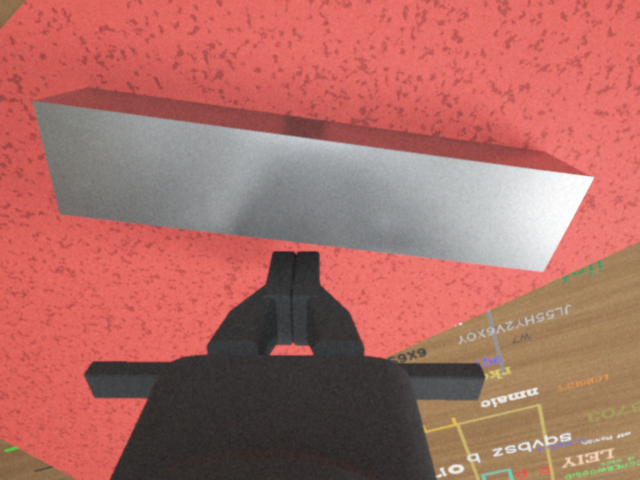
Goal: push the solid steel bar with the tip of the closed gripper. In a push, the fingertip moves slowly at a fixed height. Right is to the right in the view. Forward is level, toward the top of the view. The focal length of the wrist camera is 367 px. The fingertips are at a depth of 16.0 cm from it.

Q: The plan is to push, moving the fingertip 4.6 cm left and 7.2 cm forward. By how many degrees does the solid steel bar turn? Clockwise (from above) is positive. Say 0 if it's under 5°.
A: 27

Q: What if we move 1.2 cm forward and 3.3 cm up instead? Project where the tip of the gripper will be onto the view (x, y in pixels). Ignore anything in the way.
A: [290, 300]
